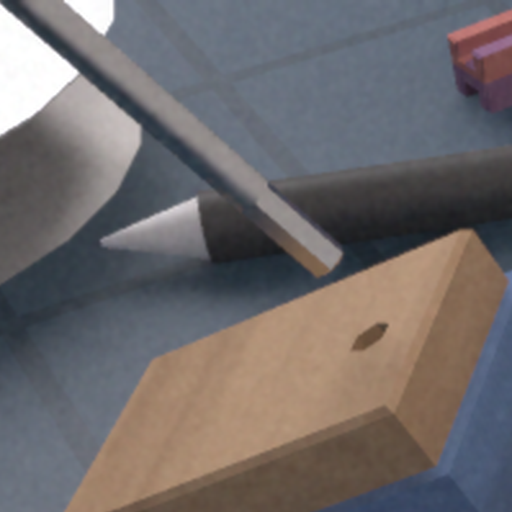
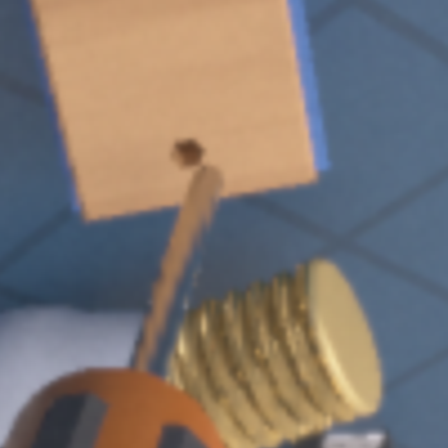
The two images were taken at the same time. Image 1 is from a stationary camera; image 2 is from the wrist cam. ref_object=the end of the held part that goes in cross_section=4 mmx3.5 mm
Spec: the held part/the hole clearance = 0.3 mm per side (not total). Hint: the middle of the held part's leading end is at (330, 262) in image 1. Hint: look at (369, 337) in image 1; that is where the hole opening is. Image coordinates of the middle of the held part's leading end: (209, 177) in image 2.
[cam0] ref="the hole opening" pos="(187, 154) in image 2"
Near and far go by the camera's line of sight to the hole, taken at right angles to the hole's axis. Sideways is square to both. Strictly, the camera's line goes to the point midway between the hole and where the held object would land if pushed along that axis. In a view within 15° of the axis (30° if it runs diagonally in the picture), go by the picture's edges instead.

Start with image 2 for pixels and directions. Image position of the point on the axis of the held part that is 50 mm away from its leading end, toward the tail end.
(154, 347)

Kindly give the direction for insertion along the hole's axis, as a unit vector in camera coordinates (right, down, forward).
[-0.04, -0.64, 0.77]

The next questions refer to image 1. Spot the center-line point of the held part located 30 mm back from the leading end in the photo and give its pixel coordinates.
(83, 47)

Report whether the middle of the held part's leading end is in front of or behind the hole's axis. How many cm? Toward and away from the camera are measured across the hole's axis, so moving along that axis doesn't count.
behind, 0.21 cm

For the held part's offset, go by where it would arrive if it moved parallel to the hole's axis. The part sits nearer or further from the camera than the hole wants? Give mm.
Further, 2.1 mm.

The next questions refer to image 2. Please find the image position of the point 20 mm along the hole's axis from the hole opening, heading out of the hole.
(191, 228)

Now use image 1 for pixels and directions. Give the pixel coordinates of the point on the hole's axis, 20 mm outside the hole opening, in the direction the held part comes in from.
(243, 176)

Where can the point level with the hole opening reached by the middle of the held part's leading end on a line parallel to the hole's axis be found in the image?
(376, 321)

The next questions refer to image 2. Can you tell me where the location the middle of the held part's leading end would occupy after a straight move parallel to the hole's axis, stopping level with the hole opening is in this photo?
(207, 150)

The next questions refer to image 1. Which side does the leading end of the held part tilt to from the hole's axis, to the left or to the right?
right

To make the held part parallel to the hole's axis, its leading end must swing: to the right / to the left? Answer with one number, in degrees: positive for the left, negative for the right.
10.8
